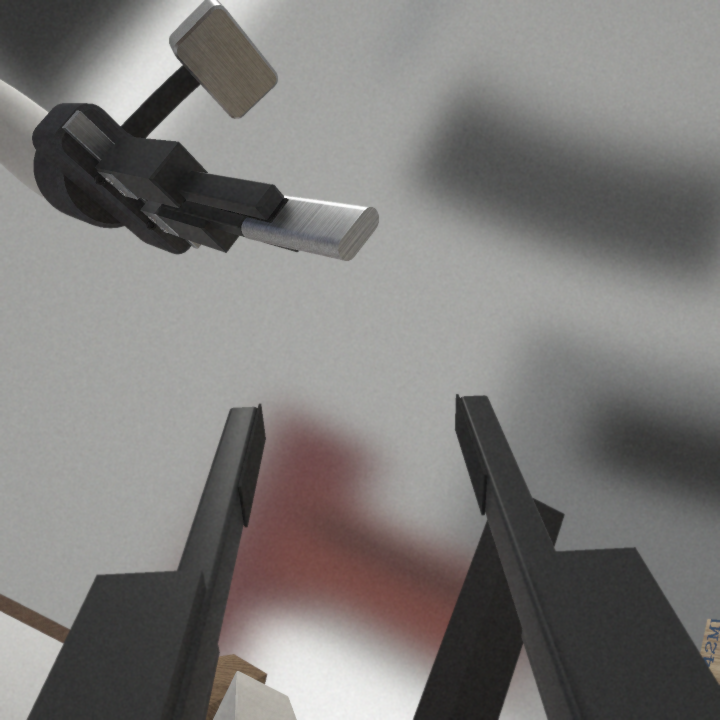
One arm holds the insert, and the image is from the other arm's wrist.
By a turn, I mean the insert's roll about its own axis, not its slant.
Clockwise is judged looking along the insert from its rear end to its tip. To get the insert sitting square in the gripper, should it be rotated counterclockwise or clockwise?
clockwise
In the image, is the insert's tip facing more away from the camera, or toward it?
toward
